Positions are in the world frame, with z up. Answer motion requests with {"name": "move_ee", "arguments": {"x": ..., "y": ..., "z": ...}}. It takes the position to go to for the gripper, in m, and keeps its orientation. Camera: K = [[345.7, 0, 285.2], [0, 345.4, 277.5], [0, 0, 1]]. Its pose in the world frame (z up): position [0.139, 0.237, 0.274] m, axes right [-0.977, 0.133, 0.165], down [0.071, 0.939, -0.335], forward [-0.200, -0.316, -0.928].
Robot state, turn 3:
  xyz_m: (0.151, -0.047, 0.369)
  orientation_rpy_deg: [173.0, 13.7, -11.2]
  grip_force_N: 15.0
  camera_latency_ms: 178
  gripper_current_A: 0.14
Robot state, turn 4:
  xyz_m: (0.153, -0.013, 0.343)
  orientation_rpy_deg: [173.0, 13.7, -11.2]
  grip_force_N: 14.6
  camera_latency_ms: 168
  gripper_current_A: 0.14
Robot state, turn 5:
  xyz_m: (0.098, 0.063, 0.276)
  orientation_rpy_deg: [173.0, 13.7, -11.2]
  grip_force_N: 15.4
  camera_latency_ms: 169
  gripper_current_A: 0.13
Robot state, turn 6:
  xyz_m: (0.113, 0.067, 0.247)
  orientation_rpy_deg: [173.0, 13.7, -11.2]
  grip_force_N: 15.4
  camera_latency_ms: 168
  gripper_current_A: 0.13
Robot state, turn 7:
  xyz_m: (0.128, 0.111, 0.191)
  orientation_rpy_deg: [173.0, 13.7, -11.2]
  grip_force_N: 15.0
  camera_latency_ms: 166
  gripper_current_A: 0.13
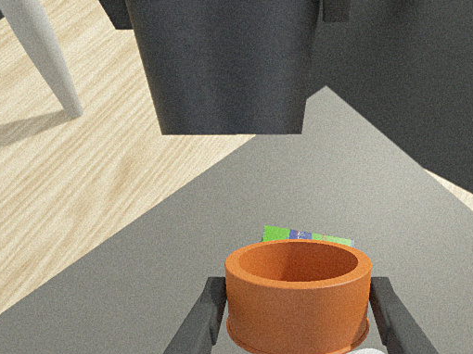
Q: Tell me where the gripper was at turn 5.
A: (0.098, 0.063, 0.276)
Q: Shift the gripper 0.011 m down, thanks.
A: {"name": "move_ee", "arguments": {"x": 0.128, "y": 0.111, "z": 0.180}}
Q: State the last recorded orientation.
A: [173.0, 13.7, -11.2]
